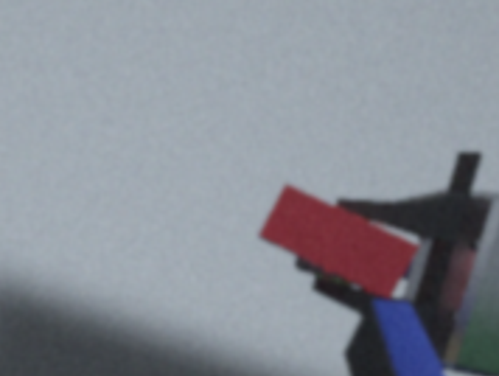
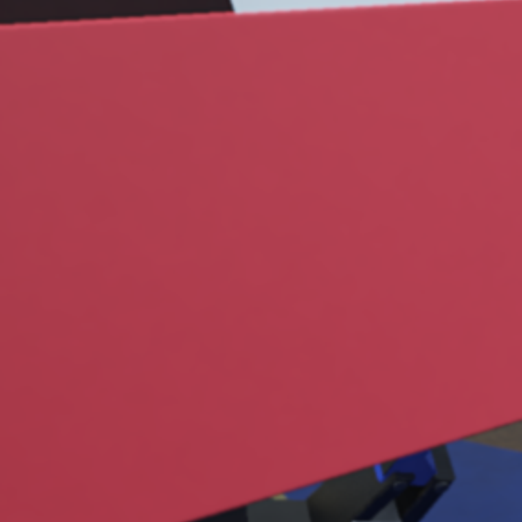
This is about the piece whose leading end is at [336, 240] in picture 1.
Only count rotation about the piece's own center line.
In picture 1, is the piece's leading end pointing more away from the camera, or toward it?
toward
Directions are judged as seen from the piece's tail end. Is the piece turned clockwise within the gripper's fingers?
no
